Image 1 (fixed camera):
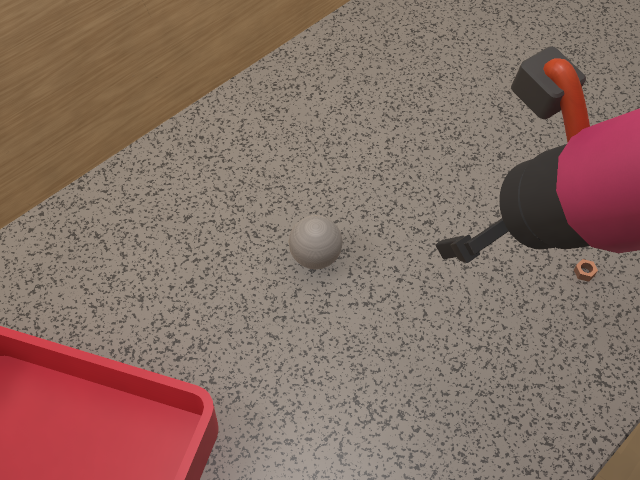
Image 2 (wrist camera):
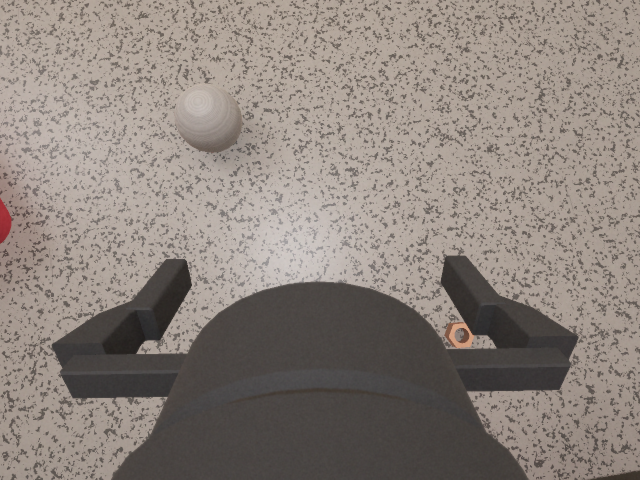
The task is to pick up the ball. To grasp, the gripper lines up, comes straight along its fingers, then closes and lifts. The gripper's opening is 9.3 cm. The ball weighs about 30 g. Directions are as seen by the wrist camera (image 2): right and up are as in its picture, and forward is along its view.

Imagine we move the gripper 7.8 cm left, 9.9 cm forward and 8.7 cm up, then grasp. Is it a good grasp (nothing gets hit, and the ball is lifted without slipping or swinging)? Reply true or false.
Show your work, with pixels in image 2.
Open fingertips: [132, 127] and [271, 126]
Their height above the table: 3.5 cm
Way in: clear.
The fingers overlap it by 0.6 cm from their tips.
They meet a corner or a slope.
That's too steep for friction to hold.
Answer: false

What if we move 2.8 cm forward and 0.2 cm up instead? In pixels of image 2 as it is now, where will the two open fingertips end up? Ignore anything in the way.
[214, 262] and [419, 259]

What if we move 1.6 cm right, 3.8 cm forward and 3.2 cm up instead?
[254, 197] and [446, 195]
